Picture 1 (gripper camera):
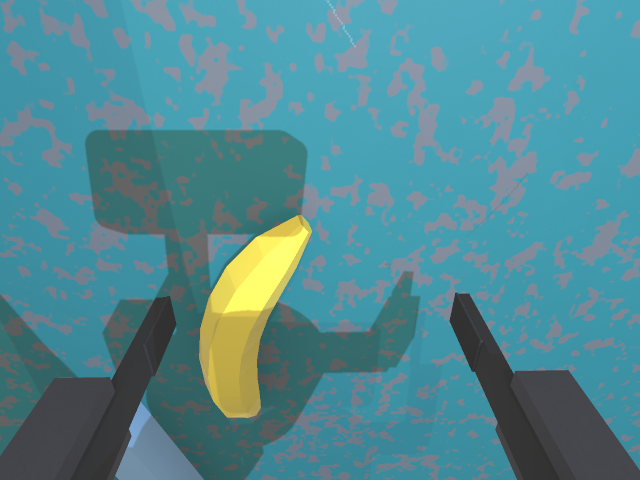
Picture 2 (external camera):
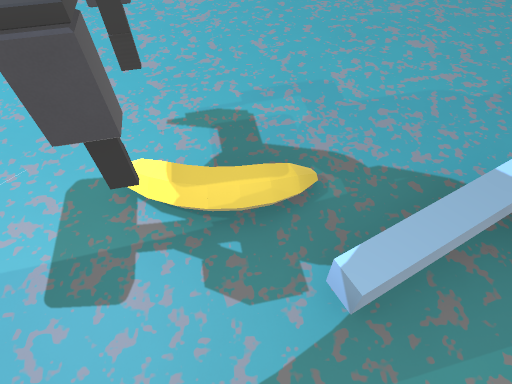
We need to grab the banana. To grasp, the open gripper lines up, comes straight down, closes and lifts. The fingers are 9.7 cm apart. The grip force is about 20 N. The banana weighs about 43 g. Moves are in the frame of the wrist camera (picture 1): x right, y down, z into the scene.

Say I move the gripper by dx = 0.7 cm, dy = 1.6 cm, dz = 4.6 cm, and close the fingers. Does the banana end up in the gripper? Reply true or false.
false
